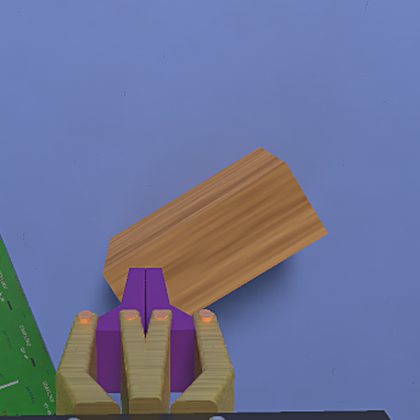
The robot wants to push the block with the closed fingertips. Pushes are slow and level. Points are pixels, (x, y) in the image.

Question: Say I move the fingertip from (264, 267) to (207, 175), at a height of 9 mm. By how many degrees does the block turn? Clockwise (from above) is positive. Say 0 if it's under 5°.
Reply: -53
